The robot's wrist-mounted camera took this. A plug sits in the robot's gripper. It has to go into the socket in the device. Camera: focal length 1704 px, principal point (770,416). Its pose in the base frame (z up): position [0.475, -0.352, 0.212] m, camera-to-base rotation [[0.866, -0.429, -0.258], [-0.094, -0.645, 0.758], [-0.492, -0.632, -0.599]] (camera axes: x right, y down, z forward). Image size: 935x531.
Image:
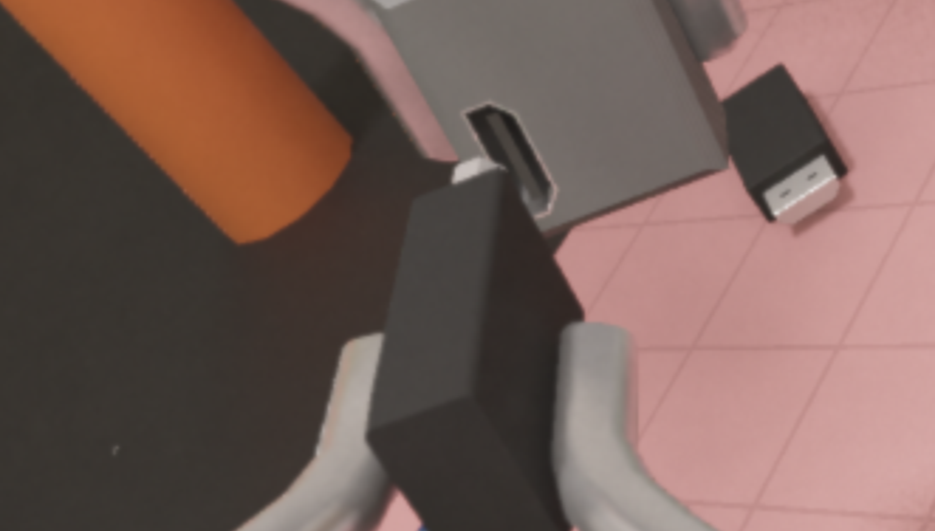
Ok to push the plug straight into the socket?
Yes. It's lined up and straight, so push it straight in.
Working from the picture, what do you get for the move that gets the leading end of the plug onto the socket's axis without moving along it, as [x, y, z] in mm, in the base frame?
[0.0, 0.0, -0.1]
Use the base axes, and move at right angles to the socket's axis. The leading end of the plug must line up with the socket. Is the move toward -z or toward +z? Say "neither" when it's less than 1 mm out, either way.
neither
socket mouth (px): (514,160)
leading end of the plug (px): (507,212)
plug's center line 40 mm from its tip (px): (476,448)
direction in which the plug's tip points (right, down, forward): [-0.06, -0.60, 0.80]
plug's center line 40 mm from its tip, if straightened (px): (476,448)
